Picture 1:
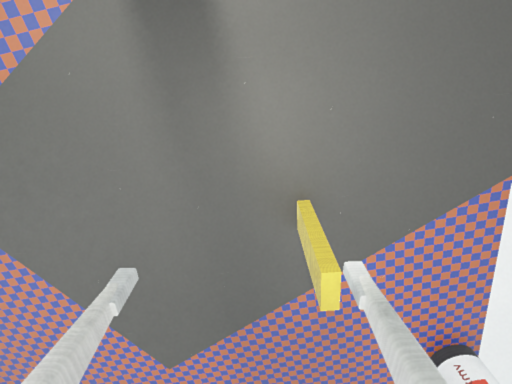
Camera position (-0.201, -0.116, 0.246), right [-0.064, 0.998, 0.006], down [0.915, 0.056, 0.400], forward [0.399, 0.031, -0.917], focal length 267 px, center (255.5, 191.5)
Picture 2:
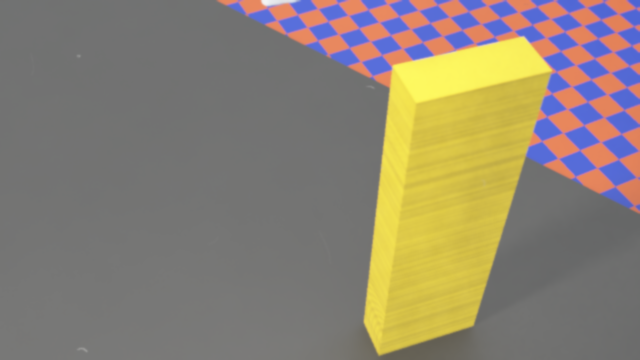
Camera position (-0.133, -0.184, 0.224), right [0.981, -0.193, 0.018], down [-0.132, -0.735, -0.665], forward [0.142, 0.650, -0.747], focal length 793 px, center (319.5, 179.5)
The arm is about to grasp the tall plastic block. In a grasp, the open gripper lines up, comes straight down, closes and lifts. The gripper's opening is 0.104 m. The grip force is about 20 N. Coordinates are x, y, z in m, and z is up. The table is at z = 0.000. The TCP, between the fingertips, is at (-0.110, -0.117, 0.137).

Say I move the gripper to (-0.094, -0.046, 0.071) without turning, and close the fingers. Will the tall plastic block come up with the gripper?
No.

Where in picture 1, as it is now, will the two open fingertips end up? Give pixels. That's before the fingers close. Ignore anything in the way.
(269, 235) and (405, 231)

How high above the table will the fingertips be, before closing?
0.071 m

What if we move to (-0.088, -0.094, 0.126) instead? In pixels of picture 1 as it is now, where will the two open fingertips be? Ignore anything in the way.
(189, 290) and (368, 285)

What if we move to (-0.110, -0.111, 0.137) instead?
(149, 273) and (354, 268)

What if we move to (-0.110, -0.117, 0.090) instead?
(166, 225) and (321, 220)

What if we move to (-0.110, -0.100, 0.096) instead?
(189, 231) and (349, 226)
